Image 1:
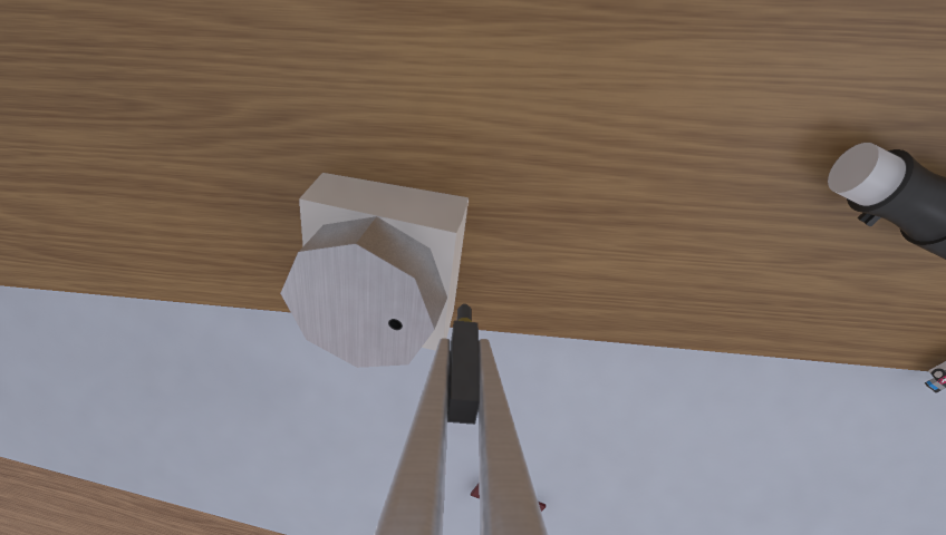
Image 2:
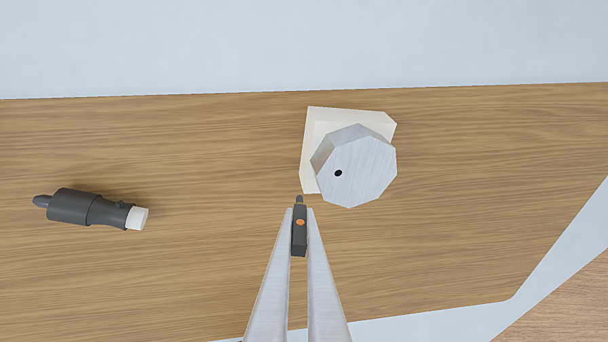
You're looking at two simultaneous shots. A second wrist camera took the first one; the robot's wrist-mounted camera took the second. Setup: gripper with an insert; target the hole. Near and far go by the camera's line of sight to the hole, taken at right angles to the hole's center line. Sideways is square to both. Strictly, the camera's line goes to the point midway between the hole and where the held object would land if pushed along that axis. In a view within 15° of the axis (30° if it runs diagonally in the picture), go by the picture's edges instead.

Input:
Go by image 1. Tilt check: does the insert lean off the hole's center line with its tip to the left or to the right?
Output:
left

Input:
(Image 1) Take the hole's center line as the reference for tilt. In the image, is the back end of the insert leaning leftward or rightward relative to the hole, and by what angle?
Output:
Rightward, 11°

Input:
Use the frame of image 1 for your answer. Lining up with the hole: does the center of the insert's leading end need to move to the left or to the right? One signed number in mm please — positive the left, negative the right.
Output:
19.7

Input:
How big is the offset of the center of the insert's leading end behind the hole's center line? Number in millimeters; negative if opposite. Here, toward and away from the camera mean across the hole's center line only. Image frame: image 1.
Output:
-22.0

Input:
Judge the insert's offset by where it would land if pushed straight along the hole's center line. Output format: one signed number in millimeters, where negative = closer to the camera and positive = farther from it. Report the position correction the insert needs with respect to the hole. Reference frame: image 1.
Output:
22.0

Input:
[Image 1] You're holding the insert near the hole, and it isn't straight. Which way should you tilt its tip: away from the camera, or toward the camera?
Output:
toward

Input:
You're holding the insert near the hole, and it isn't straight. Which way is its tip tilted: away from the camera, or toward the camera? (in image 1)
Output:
away

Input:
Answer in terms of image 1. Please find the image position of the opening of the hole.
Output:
(395, 324)

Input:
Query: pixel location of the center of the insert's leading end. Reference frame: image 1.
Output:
(464, 307)

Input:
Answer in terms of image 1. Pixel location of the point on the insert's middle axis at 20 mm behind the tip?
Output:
(464, 348)

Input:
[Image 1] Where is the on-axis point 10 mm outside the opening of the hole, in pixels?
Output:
(385, 343)

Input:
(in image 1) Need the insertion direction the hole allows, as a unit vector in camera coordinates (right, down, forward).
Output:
[0.20, -0.55, 0.81]

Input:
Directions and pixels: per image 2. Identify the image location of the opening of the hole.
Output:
(338, 173)

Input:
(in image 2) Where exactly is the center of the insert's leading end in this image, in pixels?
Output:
(299, 196)

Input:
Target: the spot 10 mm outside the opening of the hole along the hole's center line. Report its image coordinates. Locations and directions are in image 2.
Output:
(343, 182)

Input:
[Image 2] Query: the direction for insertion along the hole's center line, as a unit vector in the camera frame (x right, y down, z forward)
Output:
[-0.21, -0.55, 0.81]

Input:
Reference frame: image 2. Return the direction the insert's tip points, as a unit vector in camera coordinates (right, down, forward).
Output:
[0.00, -0.56, 0.83]

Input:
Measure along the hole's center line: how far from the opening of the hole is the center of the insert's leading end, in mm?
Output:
1.7 mm

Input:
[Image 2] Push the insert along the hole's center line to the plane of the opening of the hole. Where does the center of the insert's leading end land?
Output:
(299, 194)

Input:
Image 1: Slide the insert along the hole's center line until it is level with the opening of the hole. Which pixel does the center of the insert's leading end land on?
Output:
(465, 303)
